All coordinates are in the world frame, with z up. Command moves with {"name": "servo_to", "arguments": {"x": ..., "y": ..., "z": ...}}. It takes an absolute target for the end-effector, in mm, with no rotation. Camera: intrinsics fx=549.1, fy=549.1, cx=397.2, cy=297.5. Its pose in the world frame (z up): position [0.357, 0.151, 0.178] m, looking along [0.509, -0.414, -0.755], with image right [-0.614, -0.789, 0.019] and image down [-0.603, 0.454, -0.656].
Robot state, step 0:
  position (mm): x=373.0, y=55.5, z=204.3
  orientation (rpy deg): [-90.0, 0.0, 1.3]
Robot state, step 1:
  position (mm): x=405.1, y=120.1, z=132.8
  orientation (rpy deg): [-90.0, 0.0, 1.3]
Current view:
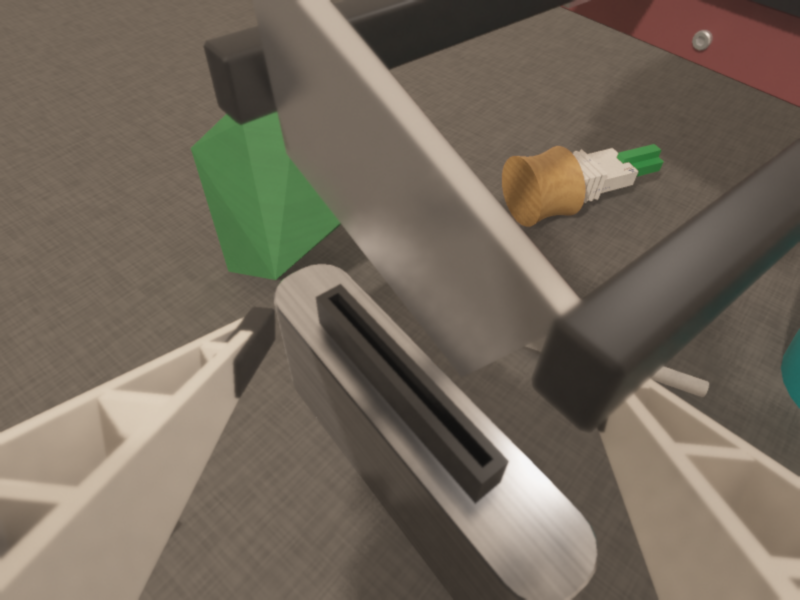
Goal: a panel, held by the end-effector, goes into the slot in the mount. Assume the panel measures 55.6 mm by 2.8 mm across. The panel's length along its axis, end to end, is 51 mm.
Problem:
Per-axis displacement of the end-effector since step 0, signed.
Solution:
x=32.1, y=64.6, z=-71.5
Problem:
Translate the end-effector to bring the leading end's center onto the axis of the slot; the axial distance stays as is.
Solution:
{"name": "servo_to", "arguments": {"x": 396.8, "y": 119.6, "z": 132.8}}
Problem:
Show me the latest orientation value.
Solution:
[-90.0, 0.0, 1.3]
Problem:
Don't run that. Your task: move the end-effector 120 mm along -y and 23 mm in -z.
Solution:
{"name": "servo_to", "arguments": {"x": 405.1, "y": 0.1, "z": 109.8}}
